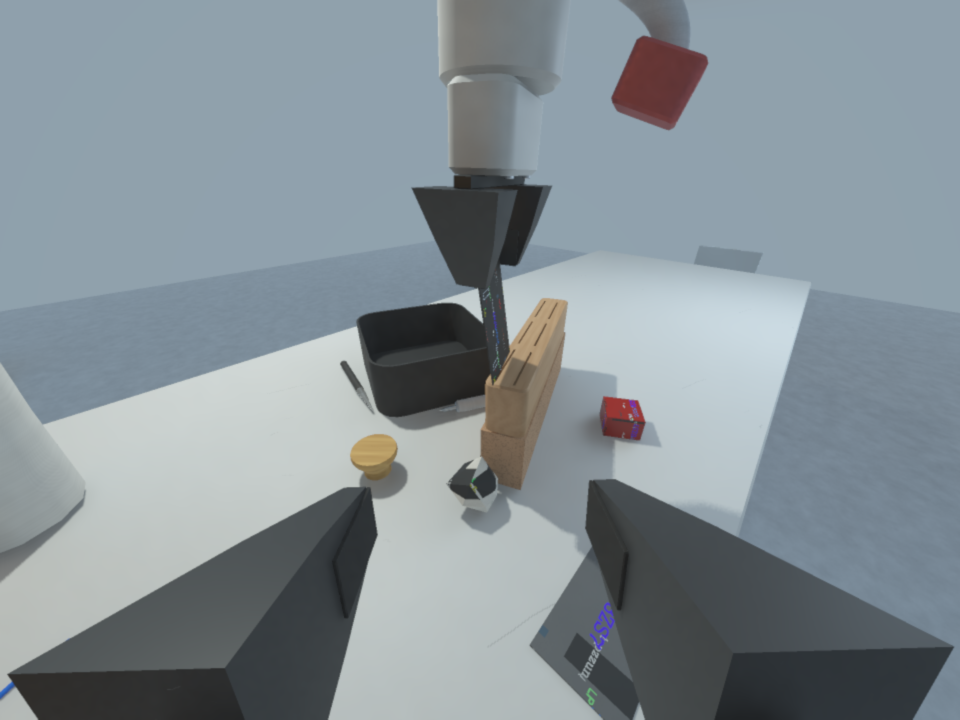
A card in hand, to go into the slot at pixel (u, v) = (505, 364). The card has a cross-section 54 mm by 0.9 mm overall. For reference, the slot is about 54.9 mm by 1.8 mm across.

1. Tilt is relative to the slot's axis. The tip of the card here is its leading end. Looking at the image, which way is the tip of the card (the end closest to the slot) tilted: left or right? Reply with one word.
right

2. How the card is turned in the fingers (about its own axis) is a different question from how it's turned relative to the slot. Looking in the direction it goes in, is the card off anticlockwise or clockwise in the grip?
anticlockwise

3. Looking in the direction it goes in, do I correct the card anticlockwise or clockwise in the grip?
clockwise

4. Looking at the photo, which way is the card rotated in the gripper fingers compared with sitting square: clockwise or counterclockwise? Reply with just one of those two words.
counterclockwise

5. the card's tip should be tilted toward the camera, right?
no

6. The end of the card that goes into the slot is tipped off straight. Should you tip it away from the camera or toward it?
away

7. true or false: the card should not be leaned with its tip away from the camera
false

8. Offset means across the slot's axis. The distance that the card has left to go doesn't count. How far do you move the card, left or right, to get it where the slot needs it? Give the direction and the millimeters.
2.7 mm right

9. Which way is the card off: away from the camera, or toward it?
toward

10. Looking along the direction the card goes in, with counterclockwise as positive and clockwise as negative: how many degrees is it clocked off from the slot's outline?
4°
